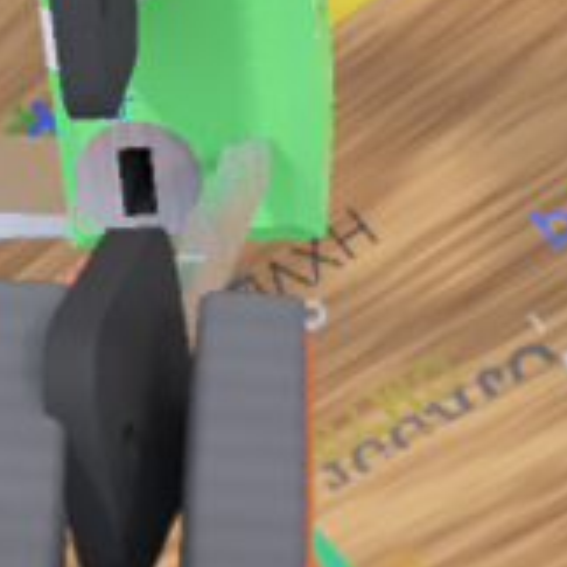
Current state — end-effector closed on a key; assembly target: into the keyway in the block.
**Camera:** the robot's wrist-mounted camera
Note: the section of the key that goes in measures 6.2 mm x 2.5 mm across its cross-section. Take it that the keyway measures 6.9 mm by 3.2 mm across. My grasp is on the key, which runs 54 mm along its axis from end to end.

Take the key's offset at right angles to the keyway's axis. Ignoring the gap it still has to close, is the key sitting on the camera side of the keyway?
Yes

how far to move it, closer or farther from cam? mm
farther, 6.3 mm

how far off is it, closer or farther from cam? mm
closer, 6.3 mm

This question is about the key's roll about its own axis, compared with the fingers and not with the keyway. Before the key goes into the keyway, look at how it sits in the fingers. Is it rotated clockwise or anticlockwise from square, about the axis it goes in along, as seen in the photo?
It's rotated anticlockwise from square.

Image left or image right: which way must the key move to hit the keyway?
Image left

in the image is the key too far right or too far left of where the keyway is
too far right

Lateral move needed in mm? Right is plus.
-9.8 mm

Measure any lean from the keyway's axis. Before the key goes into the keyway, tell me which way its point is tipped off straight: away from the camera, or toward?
Toward

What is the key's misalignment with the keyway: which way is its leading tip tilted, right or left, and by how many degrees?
Right, 8 degrees
